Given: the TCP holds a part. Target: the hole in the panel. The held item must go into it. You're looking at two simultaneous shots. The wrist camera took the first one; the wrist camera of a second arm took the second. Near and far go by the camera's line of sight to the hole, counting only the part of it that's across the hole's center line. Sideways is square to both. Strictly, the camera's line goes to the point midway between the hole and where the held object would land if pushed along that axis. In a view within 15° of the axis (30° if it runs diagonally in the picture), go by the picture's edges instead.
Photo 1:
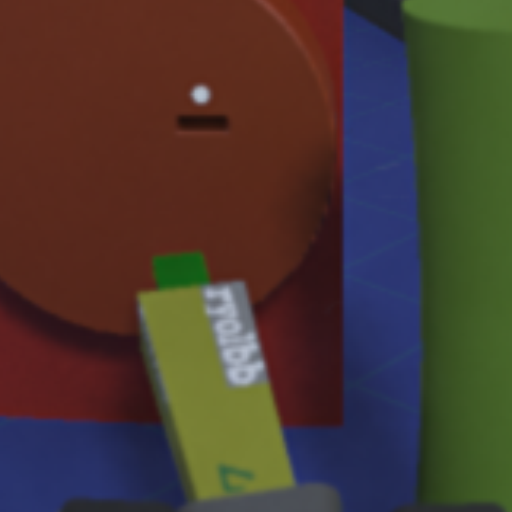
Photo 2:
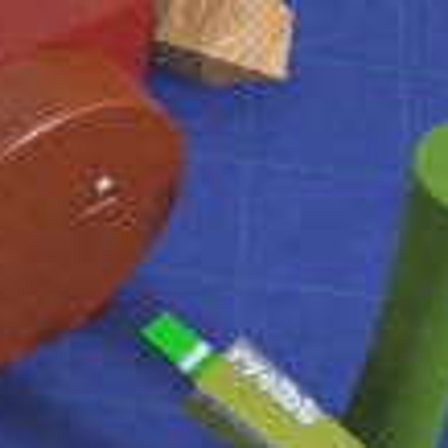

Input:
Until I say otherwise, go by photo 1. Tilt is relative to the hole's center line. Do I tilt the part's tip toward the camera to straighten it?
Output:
No.
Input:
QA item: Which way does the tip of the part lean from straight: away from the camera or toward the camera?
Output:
The tip leans 6° toward the camera.
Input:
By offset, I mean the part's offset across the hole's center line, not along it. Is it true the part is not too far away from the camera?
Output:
No
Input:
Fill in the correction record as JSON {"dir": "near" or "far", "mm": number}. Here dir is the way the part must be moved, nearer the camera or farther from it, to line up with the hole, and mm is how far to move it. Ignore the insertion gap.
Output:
{"dir": "near", "mm": 10.9}
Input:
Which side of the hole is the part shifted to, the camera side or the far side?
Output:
The far side, 10.9 mm.
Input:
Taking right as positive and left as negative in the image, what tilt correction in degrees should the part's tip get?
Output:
18°
